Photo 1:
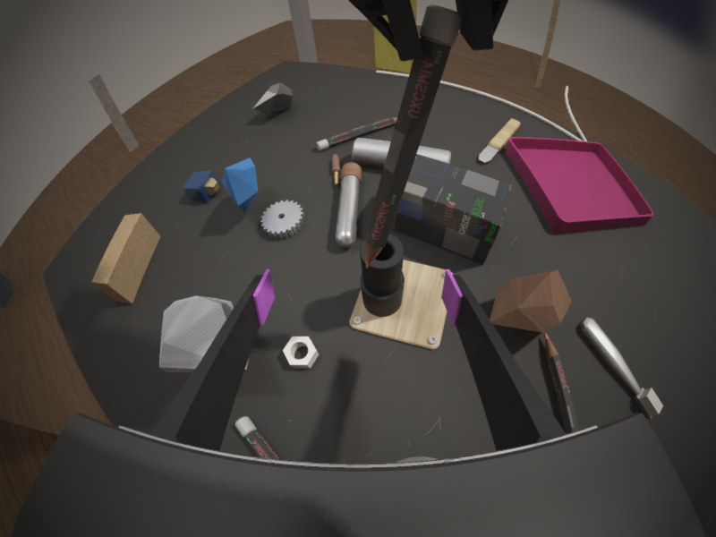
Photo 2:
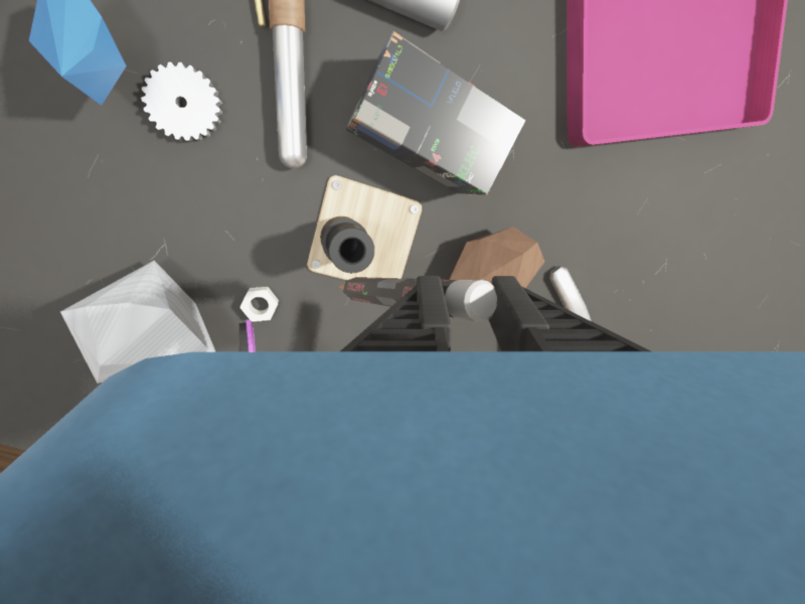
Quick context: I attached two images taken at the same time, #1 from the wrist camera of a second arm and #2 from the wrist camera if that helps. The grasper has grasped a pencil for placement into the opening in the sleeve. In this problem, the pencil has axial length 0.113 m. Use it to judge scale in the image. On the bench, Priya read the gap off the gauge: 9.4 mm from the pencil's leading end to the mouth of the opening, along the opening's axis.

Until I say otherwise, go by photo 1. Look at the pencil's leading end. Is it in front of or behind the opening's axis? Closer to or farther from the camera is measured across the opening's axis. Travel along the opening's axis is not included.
in front

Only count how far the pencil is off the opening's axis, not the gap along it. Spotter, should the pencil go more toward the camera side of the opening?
No

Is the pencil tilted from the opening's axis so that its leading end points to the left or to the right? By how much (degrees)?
left, 15 degrees

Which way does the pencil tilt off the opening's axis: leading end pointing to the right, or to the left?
left

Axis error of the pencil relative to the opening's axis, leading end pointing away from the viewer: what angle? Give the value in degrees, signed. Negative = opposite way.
-10
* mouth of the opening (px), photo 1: (381, 249)
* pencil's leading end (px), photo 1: (367, 267)
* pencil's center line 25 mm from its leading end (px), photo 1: (379, 228)
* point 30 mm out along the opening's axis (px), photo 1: (381, 212)
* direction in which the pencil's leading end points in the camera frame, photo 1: [-0.18, 0.65, 0.74]
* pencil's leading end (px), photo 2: (340, 287)
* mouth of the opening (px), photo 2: (352, 251)
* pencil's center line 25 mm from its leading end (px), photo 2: (359, 288)
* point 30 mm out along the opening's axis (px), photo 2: (359, 260)
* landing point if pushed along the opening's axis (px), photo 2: (339, 282)
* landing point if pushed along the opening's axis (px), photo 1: (368, 276)

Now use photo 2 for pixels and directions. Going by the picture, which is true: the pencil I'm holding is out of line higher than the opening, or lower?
lower

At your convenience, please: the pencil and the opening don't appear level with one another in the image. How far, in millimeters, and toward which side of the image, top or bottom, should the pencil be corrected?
Toward the top, 16 mm
